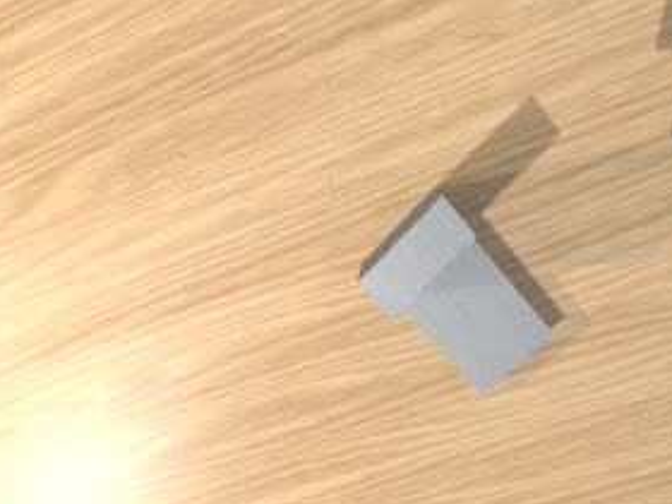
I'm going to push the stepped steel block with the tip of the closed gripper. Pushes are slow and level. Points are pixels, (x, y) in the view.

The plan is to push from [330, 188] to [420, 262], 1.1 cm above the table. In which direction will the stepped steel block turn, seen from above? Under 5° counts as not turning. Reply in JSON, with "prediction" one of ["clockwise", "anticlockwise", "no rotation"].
{"prediction": "no rotation"}
